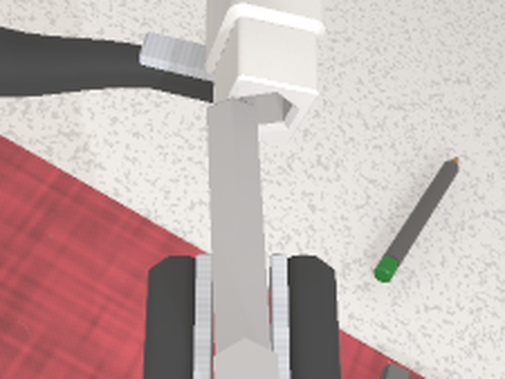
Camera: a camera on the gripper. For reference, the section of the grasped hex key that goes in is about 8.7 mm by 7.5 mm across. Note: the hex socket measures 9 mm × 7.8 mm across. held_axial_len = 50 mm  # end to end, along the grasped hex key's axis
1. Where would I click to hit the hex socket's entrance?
x=264, y=113
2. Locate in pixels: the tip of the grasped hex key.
x=231, y=112
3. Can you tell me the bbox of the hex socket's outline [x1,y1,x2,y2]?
[237, 96, 292, 129]
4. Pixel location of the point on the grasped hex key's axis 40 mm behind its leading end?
x=243, y=363
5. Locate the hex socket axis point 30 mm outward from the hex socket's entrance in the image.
x=267, y=289
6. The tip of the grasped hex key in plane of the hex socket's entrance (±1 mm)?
Yes
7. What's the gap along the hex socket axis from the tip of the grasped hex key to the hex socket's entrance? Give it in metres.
0.0004 m
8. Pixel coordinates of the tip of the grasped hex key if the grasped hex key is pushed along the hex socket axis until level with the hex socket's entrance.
x=231, y=109
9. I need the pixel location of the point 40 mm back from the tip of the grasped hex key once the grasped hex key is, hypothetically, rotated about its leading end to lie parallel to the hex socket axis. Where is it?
x=230, y=357
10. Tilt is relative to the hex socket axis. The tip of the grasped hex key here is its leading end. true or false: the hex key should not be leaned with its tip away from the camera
false
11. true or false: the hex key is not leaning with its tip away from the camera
true
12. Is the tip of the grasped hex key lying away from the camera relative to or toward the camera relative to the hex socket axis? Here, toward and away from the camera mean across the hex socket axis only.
Toward
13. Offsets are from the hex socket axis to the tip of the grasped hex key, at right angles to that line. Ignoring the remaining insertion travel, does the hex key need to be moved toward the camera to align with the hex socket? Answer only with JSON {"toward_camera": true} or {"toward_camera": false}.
{"toward_camera": false}
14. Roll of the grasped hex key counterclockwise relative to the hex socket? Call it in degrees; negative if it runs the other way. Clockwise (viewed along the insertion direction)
18
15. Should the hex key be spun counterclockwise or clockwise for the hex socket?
Clockwise
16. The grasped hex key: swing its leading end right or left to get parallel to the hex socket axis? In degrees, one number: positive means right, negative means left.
2
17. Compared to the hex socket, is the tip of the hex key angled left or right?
Left.
